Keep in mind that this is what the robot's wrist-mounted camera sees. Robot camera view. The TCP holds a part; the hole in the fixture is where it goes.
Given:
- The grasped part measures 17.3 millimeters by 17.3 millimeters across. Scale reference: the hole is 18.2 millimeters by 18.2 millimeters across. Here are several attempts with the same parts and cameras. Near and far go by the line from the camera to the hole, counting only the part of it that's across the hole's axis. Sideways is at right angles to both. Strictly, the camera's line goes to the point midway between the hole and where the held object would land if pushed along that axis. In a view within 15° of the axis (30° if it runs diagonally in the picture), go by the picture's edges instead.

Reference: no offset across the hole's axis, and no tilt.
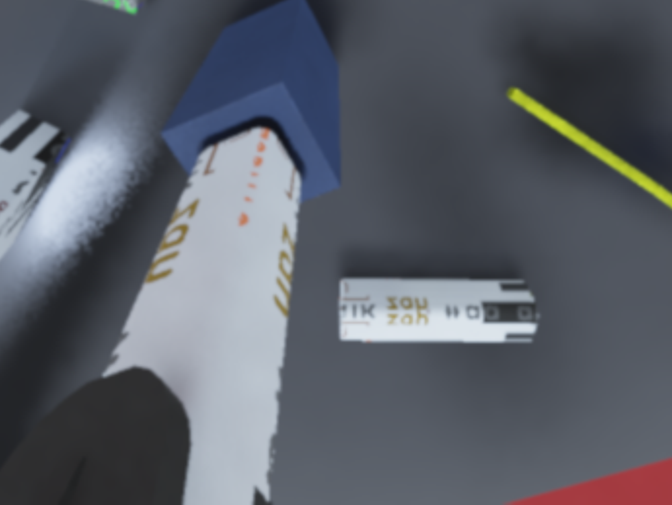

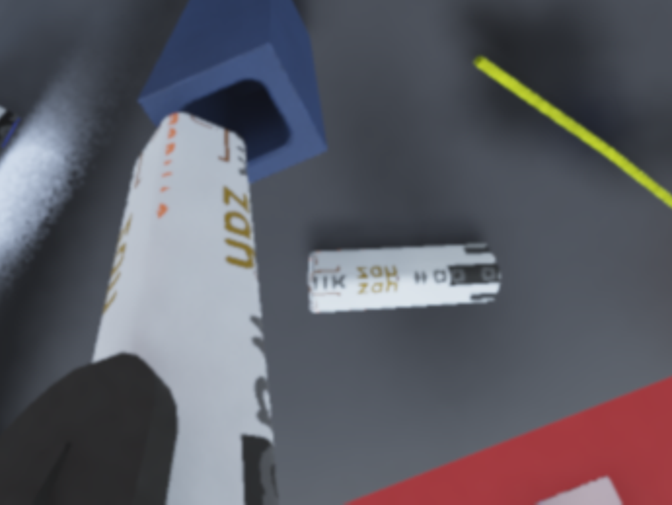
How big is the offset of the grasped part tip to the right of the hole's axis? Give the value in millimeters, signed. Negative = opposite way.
-8.0

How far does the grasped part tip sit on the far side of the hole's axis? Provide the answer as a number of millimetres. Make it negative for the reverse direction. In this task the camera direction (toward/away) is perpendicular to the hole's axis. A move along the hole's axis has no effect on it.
+6.7

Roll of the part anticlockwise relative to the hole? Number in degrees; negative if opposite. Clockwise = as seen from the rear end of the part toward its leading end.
+32
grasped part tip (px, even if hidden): (190, 154)
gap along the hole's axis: 2.1 mm

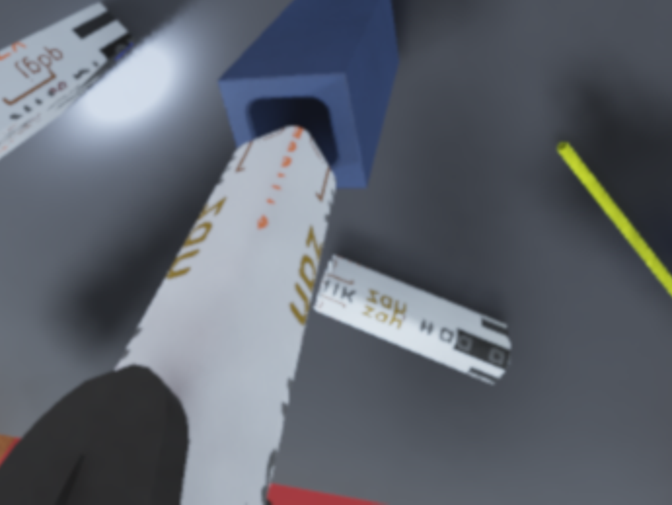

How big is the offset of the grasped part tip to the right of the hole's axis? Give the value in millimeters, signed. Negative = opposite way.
+1.9

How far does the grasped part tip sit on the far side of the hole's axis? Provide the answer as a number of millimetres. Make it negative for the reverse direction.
+2.8

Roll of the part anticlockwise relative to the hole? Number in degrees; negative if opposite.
+18
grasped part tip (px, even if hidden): (286, 166)
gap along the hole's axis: 6.3 mm

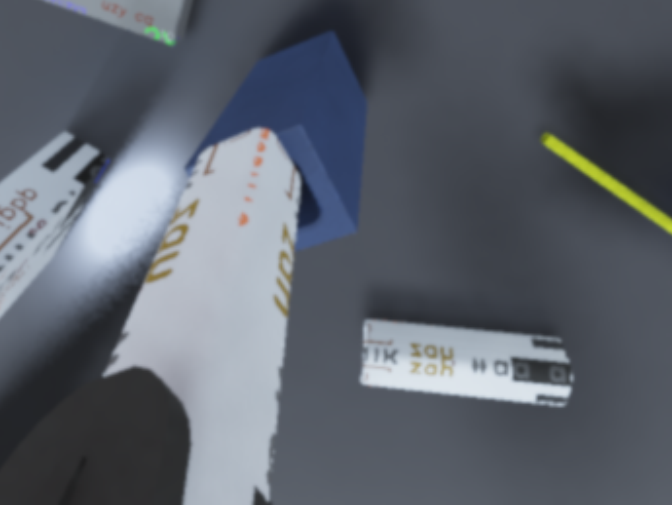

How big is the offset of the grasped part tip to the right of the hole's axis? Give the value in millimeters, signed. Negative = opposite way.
-6.5

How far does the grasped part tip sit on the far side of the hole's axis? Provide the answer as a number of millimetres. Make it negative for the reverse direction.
-6.9

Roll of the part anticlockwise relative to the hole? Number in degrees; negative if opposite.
0
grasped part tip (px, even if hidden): (251, 169)
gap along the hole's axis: 1.3 mm

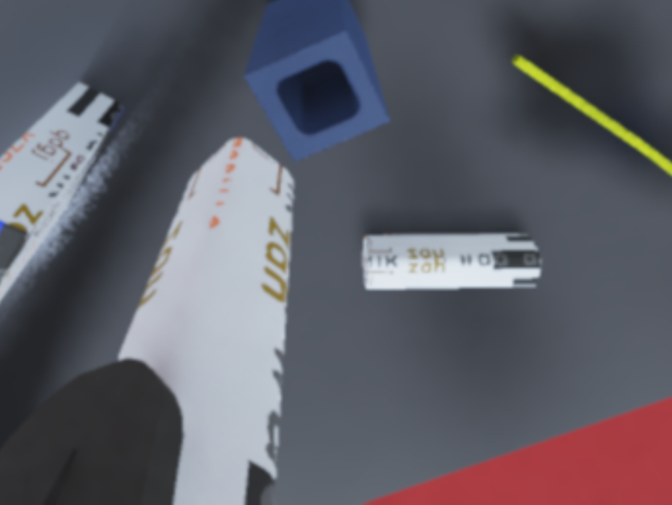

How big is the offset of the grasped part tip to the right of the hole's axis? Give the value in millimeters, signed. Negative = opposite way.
-15.6

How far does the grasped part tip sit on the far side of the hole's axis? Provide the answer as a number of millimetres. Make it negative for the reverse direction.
+7.4

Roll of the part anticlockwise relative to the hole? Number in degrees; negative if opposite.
+20
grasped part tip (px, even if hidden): (242, 181)
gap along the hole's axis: 25.7 mm

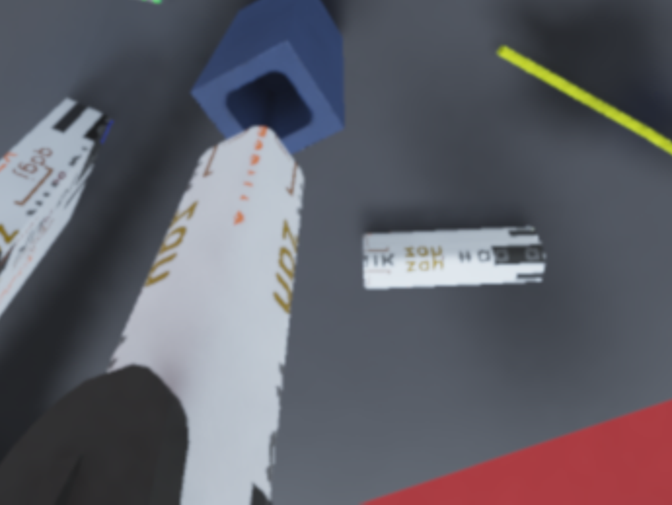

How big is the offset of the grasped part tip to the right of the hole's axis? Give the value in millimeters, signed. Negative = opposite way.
-0.1

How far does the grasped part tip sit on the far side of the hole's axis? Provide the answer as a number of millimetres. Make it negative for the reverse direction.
-0.3

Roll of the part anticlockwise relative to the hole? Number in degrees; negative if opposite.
0
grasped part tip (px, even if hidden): (253, 168)
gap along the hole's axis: 23.9 mm
